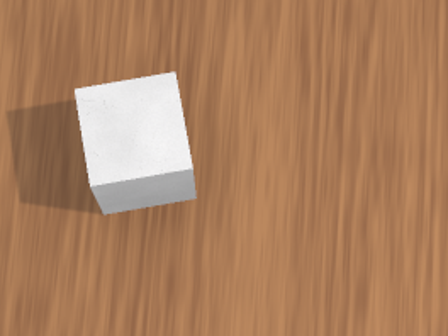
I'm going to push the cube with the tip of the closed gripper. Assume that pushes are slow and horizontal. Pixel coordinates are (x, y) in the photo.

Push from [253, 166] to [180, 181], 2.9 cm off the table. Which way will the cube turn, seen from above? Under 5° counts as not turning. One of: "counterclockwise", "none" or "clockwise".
clockwise
